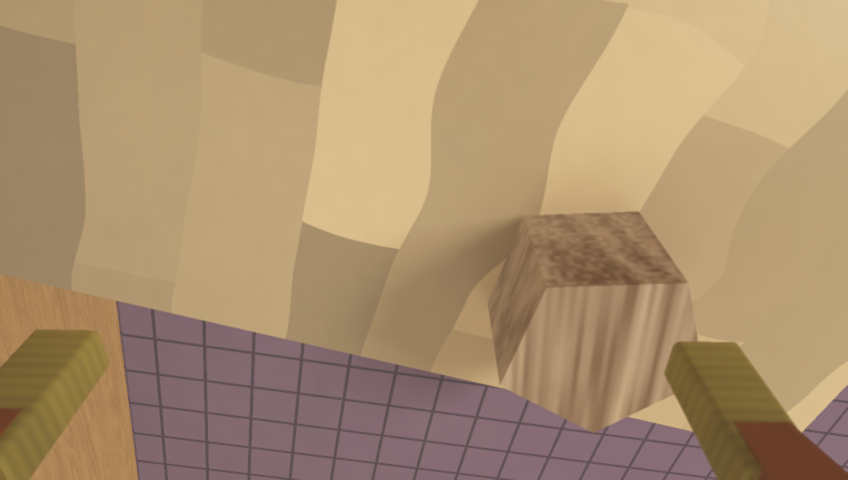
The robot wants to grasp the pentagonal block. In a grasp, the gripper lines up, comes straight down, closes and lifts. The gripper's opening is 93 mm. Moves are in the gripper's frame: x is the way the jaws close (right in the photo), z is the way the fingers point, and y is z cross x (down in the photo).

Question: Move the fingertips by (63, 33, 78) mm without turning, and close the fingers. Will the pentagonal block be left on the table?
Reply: No
